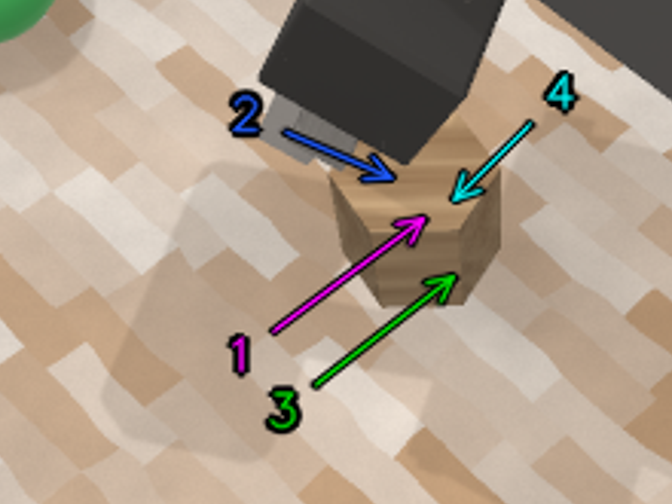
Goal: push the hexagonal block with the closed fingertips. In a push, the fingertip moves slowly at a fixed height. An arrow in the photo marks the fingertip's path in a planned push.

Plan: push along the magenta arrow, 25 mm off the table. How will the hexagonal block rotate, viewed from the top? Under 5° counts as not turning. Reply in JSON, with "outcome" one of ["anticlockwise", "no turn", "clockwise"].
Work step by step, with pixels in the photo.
The push goes from (273, 331) to (423, 219).
In the photo, it goes mostly right.
The center of mass is at (418, 211). Projected to the push's height, it's at (416, 197).
The push's line passes below the center of mass.
Pushing right, below the center of mass, turns it counterclockwise.
Answer: {"outcome": "anticlockwise"}
